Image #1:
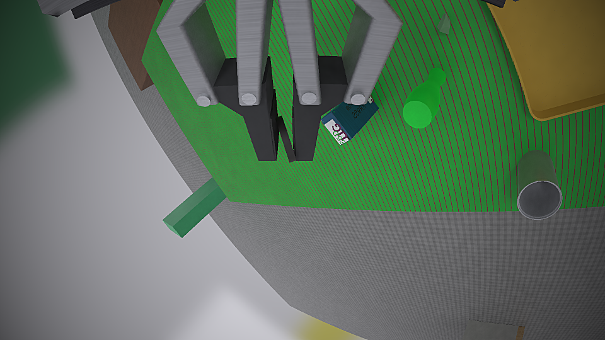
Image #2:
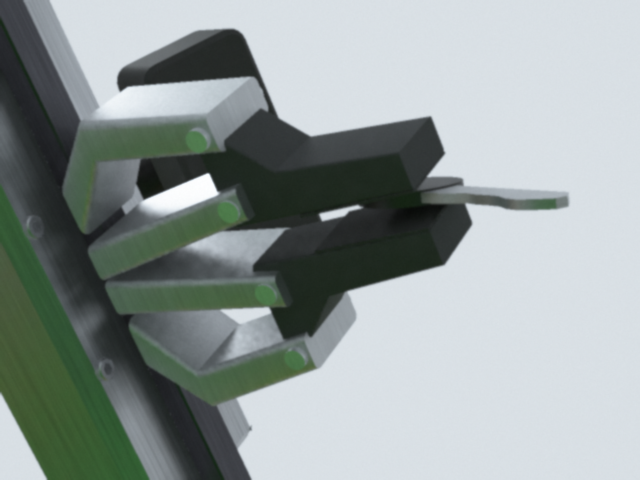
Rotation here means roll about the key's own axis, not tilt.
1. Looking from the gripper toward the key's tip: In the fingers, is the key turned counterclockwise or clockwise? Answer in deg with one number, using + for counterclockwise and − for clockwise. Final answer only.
18
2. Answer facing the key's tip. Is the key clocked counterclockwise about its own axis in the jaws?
no
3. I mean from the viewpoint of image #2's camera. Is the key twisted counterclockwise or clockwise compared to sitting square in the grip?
clockwise
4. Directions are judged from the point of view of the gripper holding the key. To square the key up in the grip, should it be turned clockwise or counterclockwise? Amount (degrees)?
18 degrees clockwise
